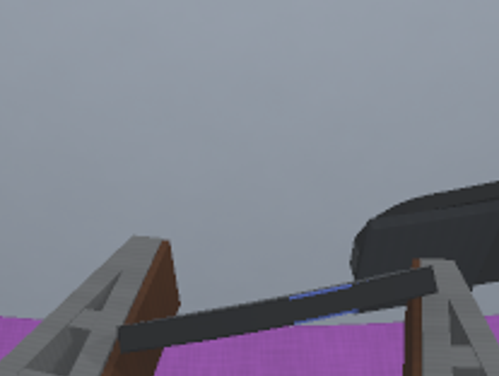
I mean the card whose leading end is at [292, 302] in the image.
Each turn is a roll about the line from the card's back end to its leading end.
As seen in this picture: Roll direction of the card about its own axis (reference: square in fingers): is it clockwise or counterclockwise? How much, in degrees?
16 degrees counterclockwise

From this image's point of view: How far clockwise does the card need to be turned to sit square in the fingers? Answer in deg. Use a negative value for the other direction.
16

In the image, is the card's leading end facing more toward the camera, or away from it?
away

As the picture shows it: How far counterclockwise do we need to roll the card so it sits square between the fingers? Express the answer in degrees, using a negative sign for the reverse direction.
-16

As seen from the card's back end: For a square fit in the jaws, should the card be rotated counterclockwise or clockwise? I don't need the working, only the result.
clockwise
